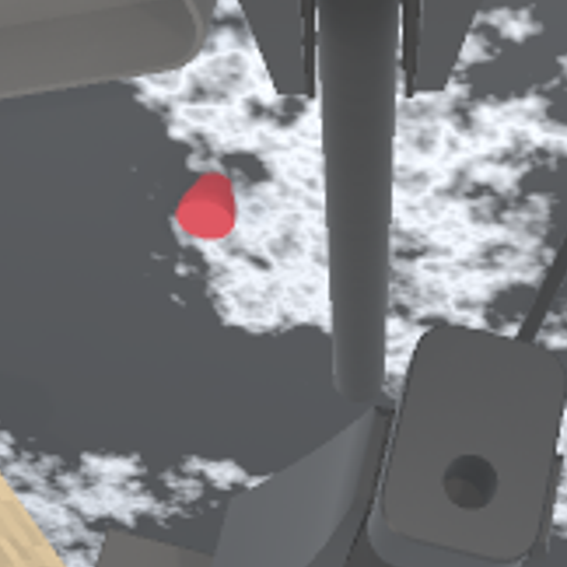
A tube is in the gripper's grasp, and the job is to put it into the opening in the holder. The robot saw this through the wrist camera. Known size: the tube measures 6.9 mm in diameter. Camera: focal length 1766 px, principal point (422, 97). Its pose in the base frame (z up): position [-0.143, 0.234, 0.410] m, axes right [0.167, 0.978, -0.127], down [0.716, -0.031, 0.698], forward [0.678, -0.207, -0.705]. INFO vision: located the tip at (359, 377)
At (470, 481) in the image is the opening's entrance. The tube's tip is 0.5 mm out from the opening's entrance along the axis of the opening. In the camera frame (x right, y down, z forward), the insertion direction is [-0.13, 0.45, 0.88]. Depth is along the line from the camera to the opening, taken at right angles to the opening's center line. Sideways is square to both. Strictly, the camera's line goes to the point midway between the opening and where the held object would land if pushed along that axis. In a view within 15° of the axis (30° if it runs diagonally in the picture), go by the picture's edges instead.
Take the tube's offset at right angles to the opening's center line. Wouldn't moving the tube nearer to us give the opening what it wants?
Yes
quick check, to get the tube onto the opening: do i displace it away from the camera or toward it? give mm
toward the camera, 6.7 mm
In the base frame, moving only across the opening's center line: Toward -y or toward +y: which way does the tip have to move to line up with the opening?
+y
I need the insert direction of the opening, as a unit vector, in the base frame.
[0.90, -0.32, -0.29]
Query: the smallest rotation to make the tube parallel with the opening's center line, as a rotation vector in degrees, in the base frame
[-2, -1, -5]
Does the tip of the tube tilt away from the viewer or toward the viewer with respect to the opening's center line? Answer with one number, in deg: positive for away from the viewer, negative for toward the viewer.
3.1
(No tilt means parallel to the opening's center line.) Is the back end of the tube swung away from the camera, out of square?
No
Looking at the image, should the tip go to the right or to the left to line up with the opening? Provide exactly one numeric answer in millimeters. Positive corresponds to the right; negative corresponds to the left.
19.2
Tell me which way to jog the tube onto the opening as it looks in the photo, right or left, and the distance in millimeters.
Right, 19.2 millimeters
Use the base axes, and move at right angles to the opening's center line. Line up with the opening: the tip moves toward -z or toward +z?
+z
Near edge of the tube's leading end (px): (348, 400)
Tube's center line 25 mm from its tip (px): (359, 316)
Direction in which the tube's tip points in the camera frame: [-0.03, 0.44, 0.90]
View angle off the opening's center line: 17.2°
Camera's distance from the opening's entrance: 24.0 cm
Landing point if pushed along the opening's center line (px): (358, 378)
